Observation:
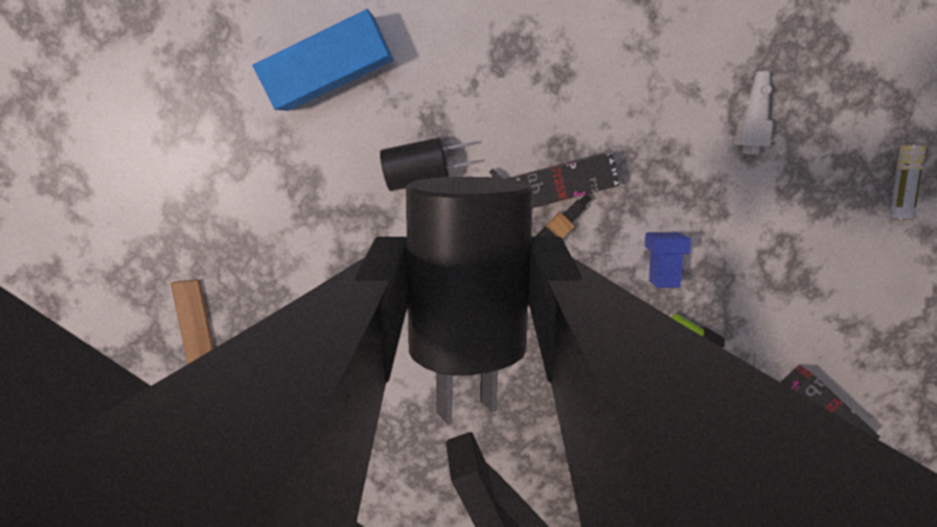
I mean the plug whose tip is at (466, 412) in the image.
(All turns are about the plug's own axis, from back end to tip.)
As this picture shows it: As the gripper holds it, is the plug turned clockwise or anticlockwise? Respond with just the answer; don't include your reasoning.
Anticlockwise
